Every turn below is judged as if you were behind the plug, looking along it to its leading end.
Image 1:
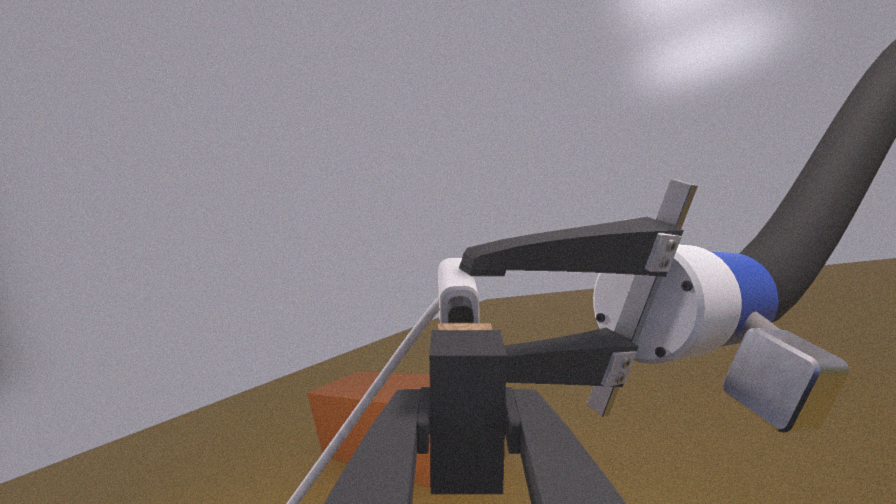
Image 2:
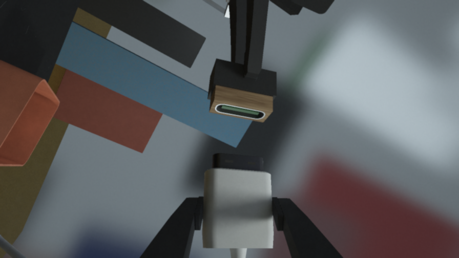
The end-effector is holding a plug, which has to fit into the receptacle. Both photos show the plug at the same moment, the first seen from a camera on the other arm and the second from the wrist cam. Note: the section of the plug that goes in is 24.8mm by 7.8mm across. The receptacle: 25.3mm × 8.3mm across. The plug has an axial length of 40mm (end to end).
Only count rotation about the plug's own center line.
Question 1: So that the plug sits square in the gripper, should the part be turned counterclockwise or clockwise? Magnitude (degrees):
Counterclockwise, 17°
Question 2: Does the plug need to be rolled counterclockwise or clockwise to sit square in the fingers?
Counterclockwise
